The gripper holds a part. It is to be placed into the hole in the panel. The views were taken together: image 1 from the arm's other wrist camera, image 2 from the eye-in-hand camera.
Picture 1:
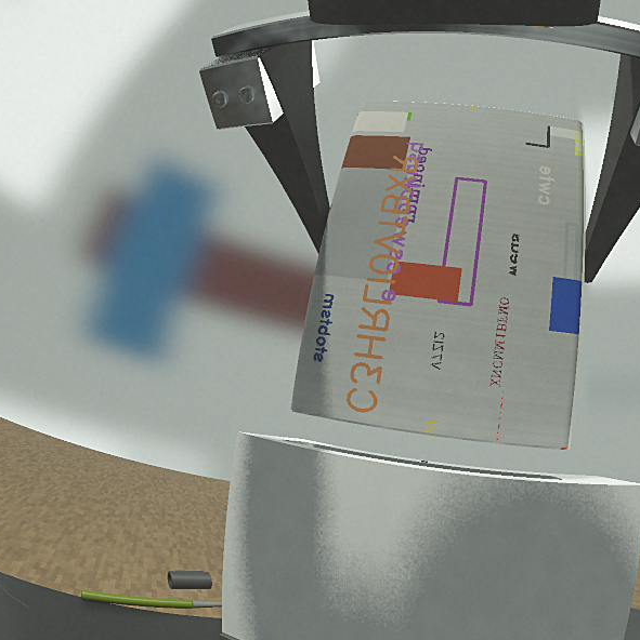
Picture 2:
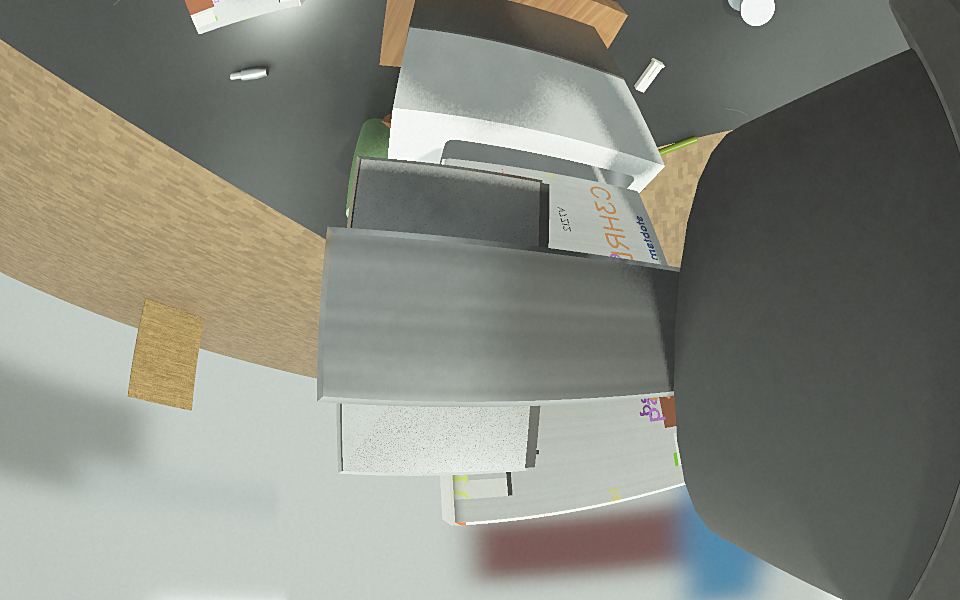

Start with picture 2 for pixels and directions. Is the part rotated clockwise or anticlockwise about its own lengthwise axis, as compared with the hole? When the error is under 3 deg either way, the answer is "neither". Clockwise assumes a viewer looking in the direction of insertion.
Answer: neither
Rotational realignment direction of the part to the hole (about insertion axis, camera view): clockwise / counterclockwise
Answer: clockwise
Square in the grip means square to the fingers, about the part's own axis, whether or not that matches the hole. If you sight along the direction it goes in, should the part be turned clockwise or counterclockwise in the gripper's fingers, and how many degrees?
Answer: Clockwise, 2 degrees
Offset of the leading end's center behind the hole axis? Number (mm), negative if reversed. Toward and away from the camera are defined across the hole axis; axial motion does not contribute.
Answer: -1.1
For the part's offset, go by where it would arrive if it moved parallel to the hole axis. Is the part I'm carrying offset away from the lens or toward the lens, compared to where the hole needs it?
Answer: It's offset toward the lens.
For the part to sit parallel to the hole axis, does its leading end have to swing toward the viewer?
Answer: Yes
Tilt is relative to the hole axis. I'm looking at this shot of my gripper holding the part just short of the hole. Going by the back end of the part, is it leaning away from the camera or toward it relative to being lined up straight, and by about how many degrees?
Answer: Toward the camera, 6°
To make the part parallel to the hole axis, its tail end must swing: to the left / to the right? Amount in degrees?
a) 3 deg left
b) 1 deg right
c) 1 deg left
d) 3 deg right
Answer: a
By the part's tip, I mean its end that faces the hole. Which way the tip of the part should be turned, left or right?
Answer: It should be turned to the right.
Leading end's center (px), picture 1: x=427, y=432
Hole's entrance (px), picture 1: x=419, y=463
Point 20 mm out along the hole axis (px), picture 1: x=428, y=394
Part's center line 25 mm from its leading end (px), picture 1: x=438, y=344
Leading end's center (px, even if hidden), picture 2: x=544, y=189
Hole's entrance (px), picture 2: x=542, y=172
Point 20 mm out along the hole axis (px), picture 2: x=550, y=214
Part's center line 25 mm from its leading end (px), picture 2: x=556, y=243
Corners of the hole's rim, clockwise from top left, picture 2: x=446, y=138, x=637, y=177, x=613, y=203, x=436, y=174
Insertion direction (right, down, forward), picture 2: [-0.04, -0.93, 0.38]
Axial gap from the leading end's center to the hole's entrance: 9.2 mm
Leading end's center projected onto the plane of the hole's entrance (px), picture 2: x=540, y=171
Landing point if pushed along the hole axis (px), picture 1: x=423, y=464
